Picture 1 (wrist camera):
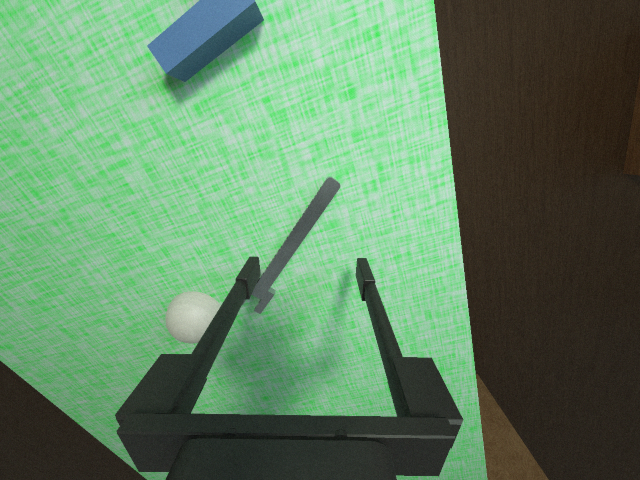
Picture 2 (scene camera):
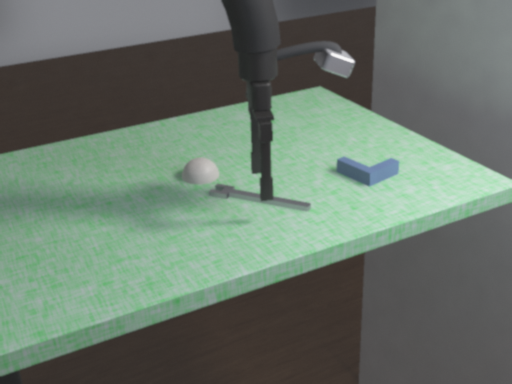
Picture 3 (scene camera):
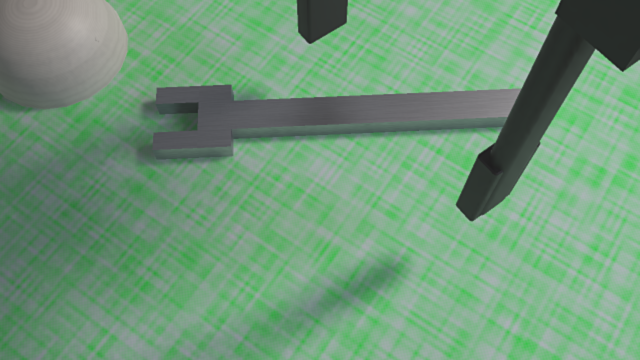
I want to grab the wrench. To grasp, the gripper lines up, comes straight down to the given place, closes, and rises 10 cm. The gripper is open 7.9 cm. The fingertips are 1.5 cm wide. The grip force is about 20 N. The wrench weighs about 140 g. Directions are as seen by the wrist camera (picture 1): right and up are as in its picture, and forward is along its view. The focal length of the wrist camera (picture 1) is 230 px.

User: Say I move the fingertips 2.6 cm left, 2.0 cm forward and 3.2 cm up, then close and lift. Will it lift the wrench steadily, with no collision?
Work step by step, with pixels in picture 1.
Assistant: Open fingertips: (237, 228) and (323, 229)
Their height above the table: 0.5 cm
Way in: clear.
The fingers overlap it by 0.3 cm from their tips.
Width at the pads: 2.0 cm
Once gripped, the pads press on it head-on.
Weight: about 140 g
Center of mass: (283, 255), 3.3 cm horizontally from the middle of where it's gripped
The pads can hold that.
Answer: Yes
